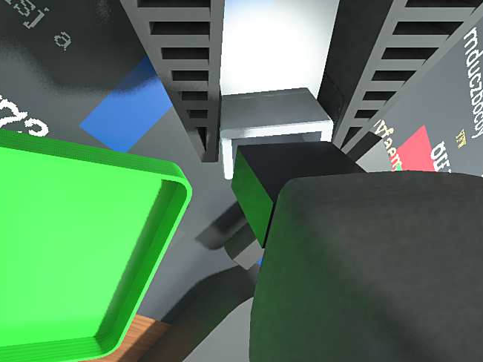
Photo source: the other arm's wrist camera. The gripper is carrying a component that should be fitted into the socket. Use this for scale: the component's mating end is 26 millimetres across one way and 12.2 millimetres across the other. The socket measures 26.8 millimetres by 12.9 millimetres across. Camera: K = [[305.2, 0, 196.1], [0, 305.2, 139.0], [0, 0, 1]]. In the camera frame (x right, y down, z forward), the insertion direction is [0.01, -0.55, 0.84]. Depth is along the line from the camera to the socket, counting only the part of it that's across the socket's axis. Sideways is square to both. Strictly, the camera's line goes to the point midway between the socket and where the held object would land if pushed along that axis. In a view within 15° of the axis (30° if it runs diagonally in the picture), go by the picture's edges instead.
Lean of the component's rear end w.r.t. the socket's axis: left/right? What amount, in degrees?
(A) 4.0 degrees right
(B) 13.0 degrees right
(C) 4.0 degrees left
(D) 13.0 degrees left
B

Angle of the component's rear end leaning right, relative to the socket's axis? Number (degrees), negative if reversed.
13.0

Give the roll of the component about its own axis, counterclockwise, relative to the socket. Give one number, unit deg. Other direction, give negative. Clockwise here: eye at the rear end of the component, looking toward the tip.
-10.8

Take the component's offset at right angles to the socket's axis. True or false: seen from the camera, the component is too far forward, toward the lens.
True

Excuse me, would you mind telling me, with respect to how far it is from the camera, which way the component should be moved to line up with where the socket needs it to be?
Farther from the camera

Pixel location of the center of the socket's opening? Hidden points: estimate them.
(275, 152)

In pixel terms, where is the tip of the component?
(278, 161)

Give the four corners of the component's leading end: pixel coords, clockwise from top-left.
(237, 145), (325, 140), (314, 176), (231, 182)

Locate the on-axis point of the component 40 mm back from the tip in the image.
(393, 304)

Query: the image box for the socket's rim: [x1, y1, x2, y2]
[231, 130, 322, 172]

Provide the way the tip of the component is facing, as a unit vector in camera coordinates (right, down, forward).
[-0.22, -0.49, 0.85]

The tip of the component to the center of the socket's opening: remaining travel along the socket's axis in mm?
12.3 mm

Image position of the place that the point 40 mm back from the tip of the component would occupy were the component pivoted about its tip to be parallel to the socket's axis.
(334, 317)

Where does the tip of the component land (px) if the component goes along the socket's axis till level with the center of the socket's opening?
(269, 136)

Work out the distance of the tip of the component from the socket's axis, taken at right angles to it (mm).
6.3 mm
